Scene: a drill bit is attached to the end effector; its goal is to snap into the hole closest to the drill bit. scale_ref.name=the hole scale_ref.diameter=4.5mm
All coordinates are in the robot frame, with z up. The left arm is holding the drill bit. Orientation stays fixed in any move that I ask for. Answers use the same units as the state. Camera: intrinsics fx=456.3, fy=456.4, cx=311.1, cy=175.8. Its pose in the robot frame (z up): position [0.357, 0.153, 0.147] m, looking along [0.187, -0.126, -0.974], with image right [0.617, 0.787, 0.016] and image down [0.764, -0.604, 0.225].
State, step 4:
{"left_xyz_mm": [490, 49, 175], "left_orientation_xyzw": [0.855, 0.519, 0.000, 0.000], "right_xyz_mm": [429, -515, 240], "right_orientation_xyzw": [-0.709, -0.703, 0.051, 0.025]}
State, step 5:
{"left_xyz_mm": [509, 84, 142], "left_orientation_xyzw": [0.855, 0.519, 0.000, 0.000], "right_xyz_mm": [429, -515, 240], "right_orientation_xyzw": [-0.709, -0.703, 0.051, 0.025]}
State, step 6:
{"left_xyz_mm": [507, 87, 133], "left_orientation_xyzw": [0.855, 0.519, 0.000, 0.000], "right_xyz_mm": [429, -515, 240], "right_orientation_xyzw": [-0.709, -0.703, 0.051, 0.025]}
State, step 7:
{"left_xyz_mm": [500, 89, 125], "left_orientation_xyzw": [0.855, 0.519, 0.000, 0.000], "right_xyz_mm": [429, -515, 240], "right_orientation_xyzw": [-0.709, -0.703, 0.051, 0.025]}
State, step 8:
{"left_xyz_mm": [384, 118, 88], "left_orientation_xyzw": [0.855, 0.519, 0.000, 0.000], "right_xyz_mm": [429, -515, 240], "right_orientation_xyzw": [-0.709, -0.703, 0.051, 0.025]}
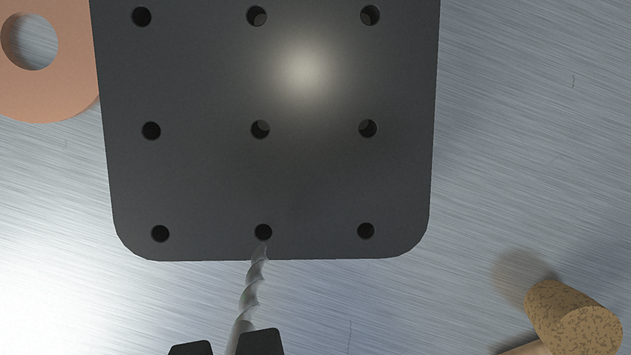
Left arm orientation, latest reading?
[0.855, 0.519, 0.000, 0.000]
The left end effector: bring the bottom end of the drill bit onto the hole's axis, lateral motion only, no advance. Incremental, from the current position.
[-1, 1, 0]
